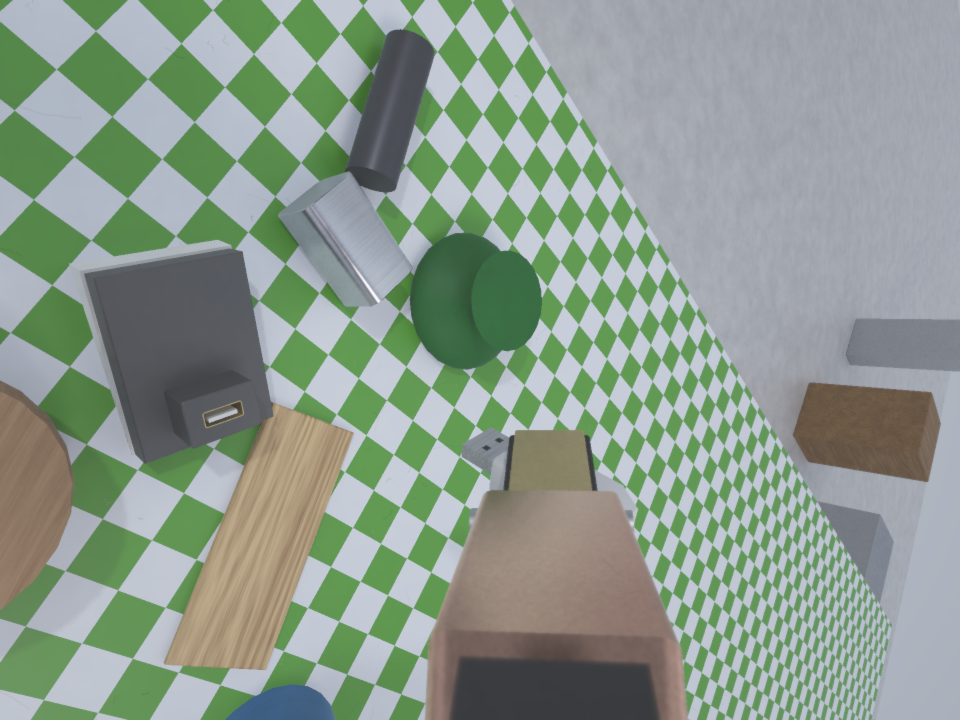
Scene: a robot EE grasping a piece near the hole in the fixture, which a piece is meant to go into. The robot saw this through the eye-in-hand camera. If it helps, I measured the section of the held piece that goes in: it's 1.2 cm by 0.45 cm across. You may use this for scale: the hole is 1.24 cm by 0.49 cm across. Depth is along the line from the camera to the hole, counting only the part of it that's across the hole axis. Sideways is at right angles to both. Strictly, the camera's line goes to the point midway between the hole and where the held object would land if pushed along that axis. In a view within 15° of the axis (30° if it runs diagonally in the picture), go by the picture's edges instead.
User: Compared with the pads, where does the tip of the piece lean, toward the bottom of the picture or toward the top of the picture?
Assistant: up

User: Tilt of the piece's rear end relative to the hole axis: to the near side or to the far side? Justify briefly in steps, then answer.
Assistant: Tip at [476, 441]
10 mm back along its center line: [504, 458]
If it were straight, that would be at [502, 453]
The difference has a component of 4.3 px to the far side
At about 2.34 px/mm, that's 4.3 / 2.34 = 1.8 mm
Its rear end leans asin(1.8 / 10) = 10° that way, so its tip points to the near side
=> far side

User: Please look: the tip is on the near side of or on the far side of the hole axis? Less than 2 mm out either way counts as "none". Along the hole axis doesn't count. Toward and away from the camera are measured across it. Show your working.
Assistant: Tip at [476, 441], hole at [223, 414]
Gap along the axis ≈ 80.8 mm
Pushed straight in, it lands at [321, 372]
Its miss has a component of 62.1 px to the far side
Scale that way ≈ 2.55 px/mm
Offset = 62.1 / 2.55 = 24.4 mm
=> far side
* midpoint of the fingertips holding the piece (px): [549, 479]
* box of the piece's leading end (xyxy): [460, 426, 491, 457]
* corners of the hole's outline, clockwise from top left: [203, 413], [240, 401], [243, 414], [206, 427]
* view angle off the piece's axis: 60°
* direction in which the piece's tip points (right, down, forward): [-0.75, -0.37, 0.55]
